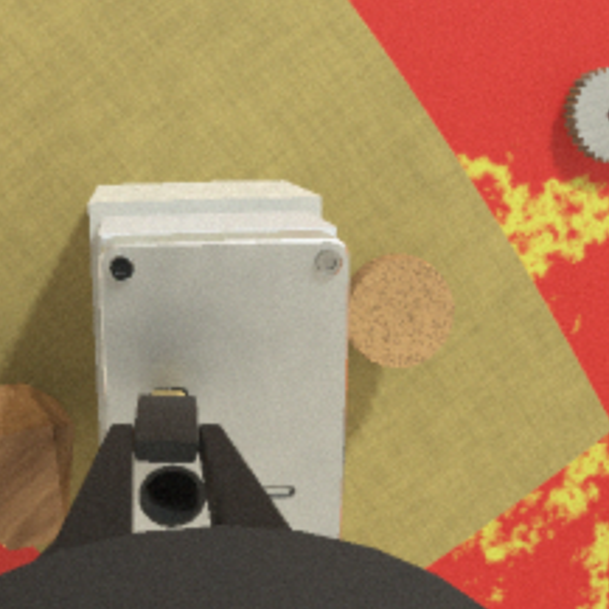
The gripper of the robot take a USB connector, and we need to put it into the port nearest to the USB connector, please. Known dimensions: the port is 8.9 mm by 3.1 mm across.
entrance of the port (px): (169, 395)
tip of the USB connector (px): (167, 395)
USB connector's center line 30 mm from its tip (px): (166, 438)
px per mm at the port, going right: 4.1
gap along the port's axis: 2.3 mm
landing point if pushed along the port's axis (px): (167, 392)

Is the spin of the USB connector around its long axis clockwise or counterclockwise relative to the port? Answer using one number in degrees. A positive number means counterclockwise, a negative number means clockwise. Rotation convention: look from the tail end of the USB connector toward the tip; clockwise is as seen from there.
-2

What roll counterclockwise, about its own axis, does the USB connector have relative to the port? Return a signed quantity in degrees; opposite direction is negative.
-2

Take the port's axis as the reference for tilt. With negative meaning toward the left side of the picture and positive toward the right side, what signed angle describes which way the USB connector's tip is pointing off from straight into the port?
+2°

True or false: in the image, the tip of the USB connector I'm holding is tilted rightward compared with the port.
True
